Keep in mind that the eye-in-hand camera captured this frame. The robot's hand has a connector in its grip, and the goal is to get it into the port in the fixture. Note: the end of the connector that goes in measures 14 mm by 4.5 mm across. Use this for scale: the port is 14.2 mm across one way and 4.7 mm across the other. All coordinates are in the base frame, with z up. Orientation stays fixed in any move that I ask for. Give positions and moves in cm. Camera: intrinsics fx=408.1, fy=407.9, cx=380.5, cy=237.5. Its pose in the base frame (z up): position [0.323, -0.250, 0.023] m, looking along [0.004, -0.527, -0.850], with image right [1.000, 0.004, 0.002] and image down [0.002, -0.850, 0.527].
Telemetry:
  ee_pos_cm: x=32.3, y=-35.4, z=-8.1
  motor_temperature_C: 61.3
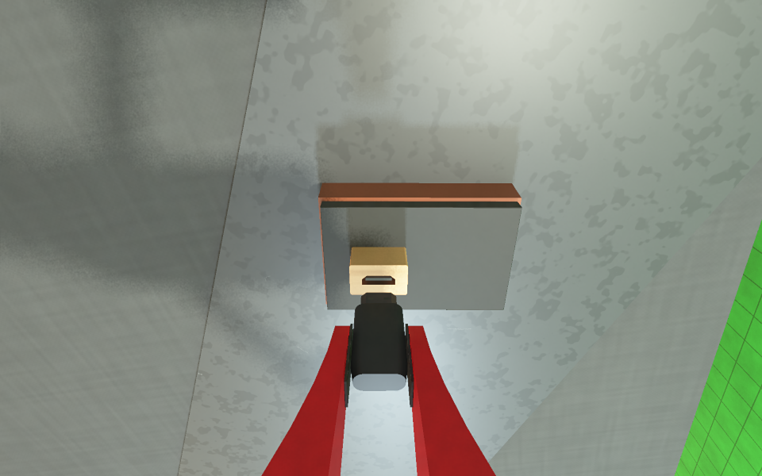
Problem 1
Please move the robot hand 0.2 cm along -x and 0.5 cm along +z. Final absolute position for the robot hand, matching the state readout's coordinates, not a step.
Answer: x=32.1, y=-35.4, z=-7.6
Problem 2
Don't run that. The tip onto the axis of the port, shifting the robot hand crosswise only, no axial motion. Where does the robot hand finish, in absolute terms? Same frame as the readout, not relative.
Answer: x=32.3, y=-35.4, z=-8.1
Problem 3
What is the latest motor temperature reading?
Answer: 61.3 C
